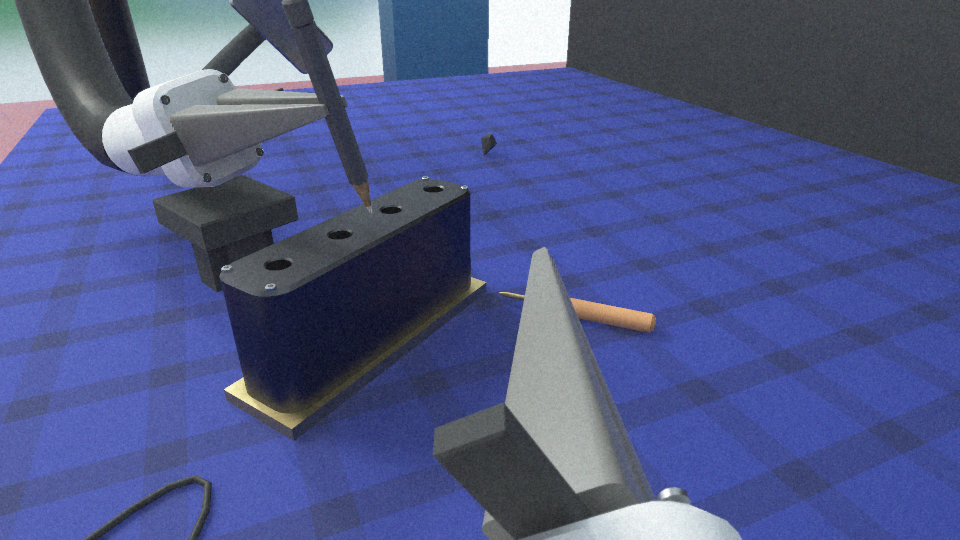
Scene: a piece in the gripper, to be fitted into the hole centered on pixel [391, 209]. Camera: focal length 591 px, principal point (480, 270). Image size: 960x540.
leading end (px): (371, 213)
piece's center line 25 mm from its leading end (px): (355, 168)
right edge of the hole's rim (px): (401, 208)
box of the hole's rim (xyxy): [380, 205, 401, 213]
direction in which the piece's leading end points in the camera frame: [0.17, 0.73, 0.66]
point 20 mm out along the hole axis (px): (388, 170)
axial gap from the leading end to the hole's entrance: 2.7 mm
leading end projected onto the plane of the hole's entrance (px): (371, 218)
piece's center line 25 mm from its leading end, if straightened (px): (366, 162)
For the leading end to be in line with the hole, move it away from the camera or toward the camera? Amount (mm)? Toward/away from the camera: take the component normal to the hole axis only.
9.9 mm away
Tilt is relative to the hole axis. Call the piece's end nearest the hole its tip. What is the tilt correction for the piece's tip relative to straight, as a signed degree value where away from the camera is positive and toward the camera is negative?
-12°
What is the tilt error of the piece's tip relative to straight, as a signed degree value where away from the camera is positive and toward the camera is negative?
+12°
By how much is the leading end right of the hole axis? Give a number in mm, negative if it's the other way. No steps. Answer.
-9.7
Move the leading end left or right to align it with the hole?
right
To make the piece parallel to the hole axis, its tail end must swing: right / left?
right
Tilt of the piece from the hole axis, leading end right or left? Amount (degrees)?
12° right
